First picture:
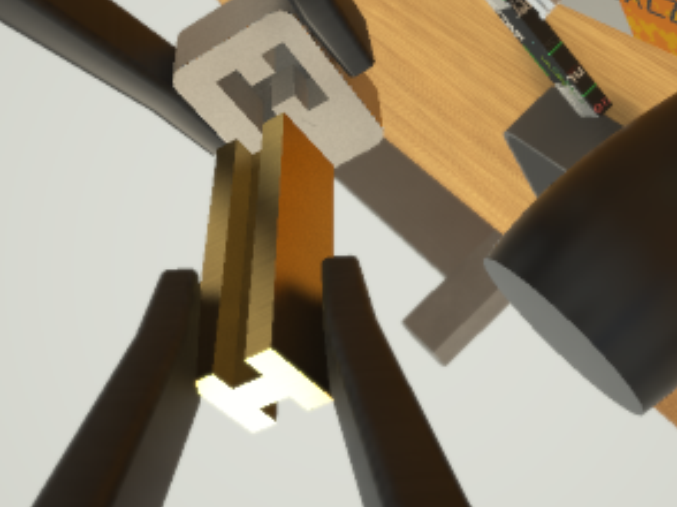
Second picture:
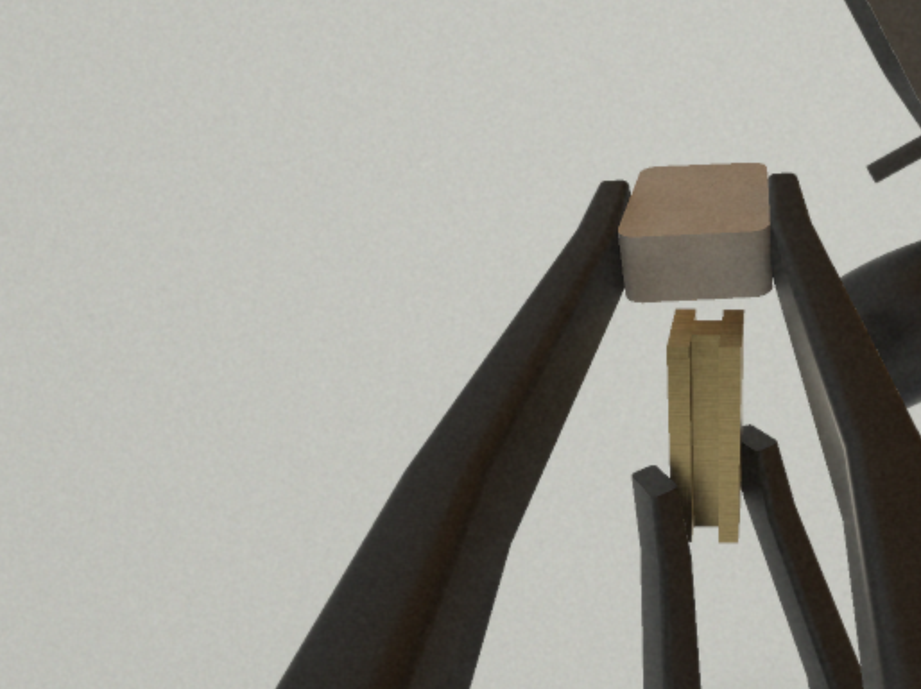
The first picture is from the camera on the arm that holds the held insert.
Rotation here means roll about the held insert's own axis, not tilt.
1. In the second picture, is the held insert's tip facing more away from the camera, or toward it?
toward
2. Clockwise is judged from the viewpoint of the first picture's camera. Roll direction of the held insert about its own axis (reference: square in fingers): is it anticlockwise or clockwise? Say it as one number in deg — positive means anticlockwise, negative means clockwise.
31.4
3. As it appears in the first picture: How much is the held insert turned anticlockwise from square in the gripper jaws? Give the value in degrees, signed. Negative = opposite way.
31.4
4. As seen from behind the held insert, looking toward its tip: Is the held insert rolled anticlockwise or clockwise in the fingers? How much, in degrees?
anticlockwise, 31.4°
